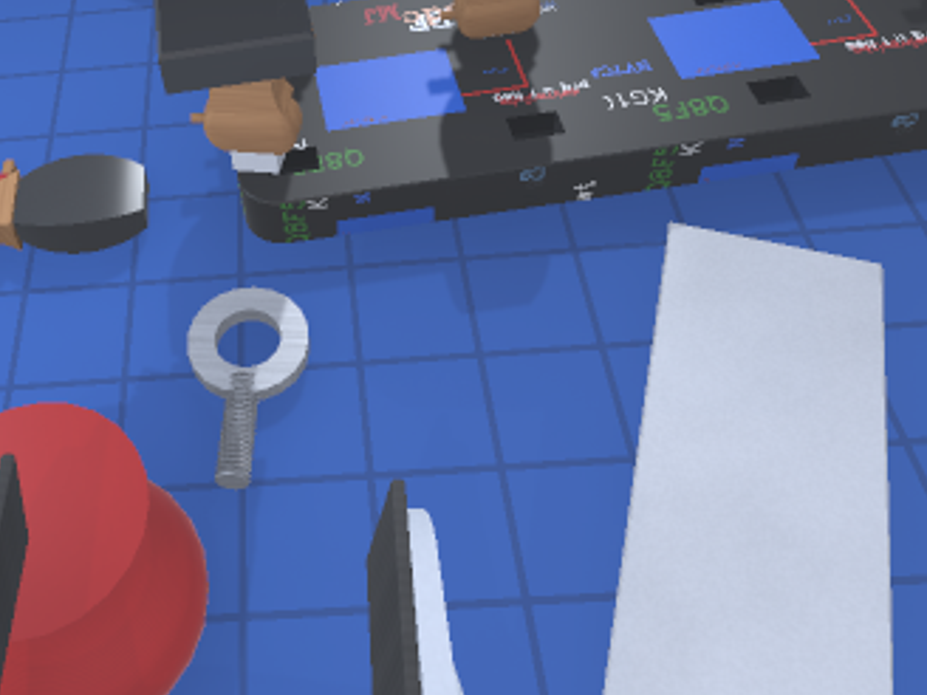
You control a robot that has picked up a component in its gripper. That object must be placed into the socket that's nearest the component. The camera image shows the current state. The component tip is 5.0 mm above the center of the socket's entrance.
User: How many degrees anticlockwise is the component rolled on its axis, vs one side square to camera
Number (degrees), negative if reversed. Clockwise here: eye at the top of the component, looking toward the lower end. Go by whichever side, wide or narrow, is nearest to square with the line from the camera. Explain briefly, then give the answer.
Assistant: Across its lower end, its midline runs from (238, 161) to (281, 165)
Square to the camera, that would run from (237, 167) to (281, 159)
So it's rolled about 21° clockwise
Final answer: -21
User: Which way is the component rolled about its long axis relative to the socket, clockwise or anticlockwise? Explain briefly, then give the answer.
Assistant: Across its lower end, its midline runs from (238, 161) to (281, 165)
Matched to the socket, that would run from (237, 167) to (281, 160)
So it's rolled about 20° clockwise
Final answer: clockwise
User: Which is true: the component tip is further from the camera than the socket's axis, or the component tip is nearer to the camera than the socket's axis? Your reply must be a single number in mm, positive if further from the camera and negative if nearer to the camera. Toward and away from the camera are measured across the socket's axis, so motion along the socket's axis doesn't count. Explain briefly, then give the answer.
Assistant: Lower end at (259, 163), socket at (293, 161)
Gap along the axis ≈ 5.0 mm
Pushed straight in, it lands at (262, 180)
Its miss has a component of 15.2 px nearer to the camera
Scale that way ≈ 3.77 px/mm
Offset = 15.2 / 3.77 = 4.0 mm
Final answer: -4.0
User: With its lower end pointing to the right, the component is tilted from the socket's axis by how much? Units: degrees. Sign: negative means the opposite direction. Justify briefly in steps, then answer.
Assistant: Lower end at (259, 163)
10 mm back along its center line: (252, 122)
If it were straight, that would be at (254, 127)
The difference has a component of 0.8 px to the left
At about 5.37 px/mm, that's 0.8 / 5.37 = 0.1 mm
Its top leans asin(0.1 / 10) = 1° that way, so its lower end points to the right
Final answer: 1
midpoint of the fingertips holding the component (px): (237, 29)
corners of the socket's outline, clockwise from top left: (265, 153), (316, 146), (321, 169), (269, 176)
